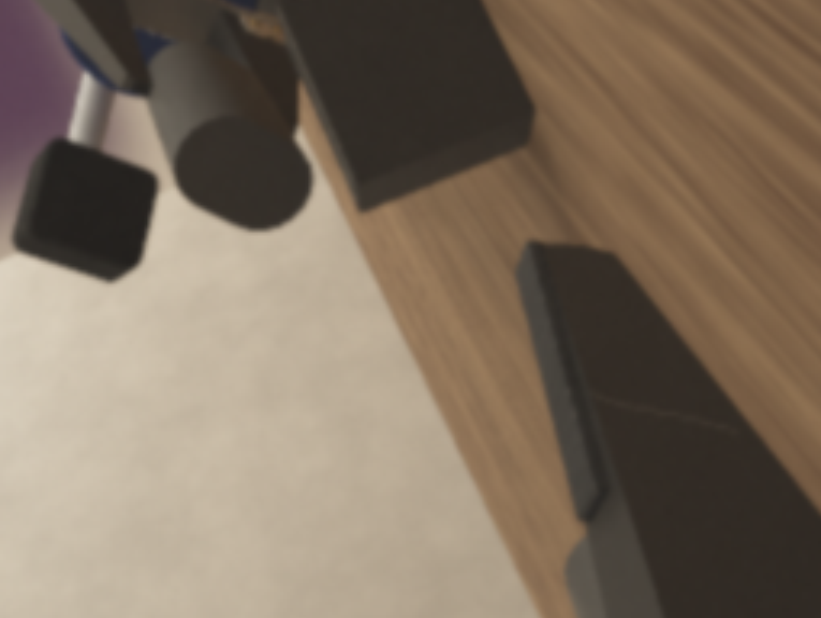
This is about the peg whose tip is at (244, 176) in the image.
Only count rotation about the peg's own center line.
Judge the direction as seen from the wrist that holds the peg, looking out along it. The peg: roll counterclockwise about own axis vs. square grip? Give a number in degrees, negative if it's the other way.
+10
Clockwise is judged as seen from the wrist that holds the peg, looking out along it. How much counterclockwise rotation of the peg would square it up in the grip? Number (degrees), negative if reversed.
-10
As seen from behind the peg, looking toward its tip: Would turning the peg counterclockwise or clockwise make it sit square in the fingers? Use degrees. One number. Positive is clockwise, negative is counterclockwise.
+10
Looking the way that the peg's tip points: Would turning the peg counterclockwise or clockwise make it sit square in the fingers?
Clockwise
